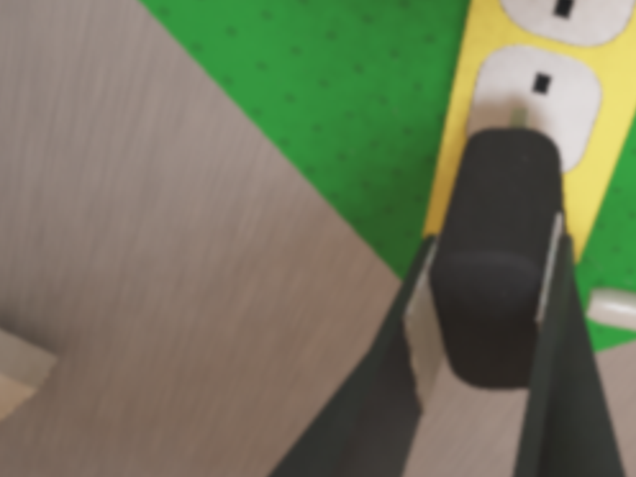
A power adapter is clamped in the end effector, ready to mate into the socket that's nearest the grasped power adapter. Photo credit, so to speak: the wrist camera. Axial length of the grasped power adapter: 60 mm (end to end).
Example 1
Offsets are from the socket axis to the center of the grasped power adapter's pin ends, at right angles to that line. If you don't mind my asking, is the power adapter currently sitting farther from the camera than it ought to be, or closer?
closer
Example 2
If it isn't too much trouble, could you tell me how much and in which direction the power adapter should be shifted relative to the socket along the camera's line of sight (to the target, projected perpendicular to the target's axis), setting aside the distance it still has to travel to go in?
3 mm away from the camera
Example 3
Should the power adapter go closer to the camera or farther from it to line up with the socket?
Farther
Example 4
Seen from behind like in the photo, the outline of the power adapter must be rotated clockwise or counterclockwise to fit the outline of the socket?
clockwise
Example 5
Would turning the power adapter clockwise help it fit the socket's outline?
Yes.
